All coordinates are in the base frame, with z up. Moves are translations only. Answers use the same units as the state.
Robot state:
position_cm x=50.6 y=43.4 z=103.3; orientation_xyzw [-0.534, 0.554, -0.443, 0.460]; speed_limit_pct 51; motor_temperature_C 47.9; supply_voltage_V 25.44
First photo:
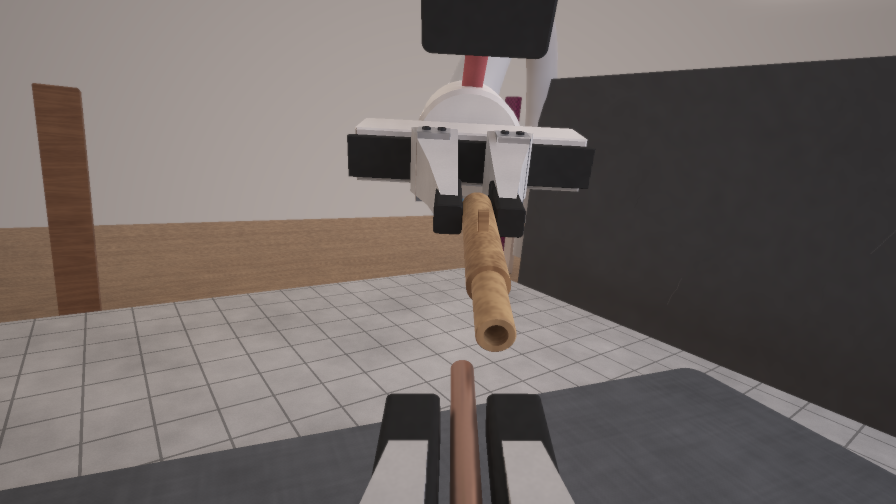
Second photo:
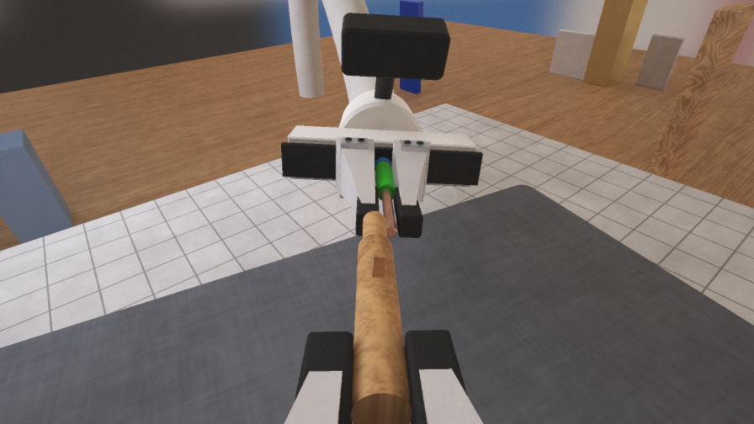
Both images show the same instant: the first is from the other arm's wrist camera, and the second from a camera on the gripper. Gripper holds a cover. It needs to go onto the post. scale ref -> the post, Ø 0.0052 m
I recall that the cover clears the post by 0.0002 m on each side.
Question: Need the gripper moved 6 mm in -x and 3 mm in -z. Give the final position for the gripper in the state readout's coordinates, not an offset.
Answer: x=50.0 y=43.4 z=103.0
